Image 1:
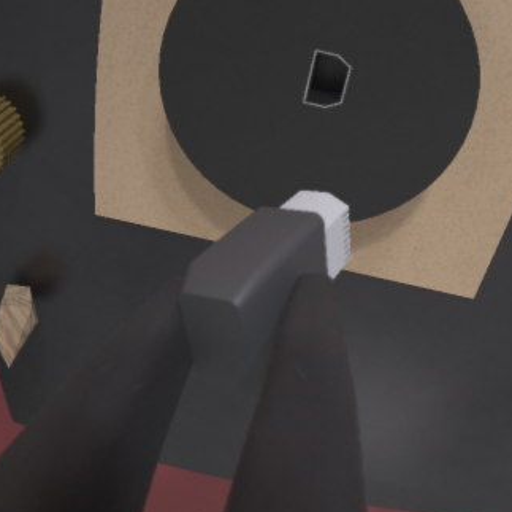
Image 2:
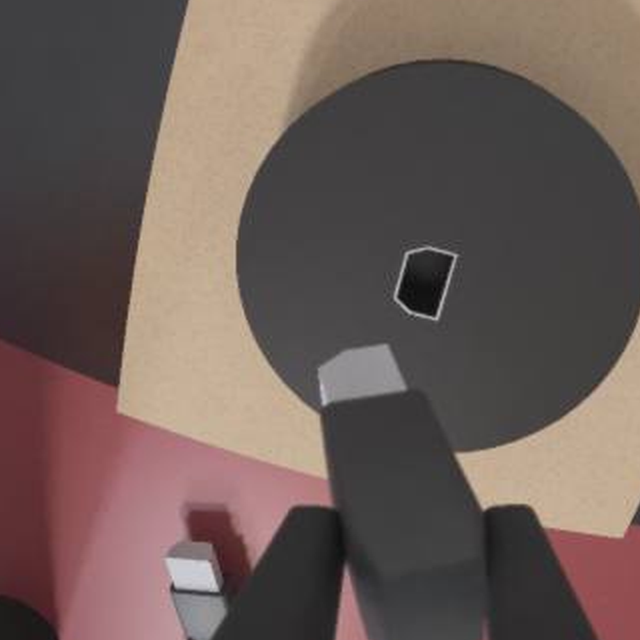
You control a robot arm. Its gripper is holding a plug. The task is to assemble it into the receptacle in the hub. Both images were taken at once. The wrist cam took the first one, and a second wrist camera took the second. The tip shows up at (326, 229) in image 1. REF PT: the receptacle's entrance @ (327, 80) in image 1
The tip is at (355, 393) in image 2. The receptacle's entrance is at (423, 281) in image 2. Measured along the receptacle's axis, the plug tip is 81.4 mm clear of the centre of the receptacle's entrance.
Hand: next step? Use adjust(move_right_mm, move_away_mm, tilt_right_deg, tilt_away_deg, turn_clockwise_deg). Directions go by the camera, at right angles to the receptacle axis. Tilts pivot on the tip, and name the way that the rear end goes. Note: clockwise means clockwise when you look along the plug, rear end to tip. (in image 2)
adjust(9.9, 7.3, -18, -5, 17)
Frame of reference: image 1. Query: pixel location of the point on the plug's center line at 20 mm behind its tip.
(288, 269)
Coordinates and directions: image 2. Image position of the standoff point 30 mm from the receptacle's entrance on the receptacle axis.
(419, 324)
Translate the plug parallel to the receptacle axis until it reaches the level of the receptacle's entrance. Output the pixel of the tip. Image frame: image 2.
(391, 250)
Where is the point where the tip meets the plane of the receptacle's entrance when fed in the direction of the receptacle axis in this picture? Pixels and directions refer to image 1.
(352, 104)
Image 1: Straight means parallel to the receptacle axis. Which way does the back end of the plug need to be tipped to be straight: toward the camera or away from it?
The back end needs to be tipped away from the camera.
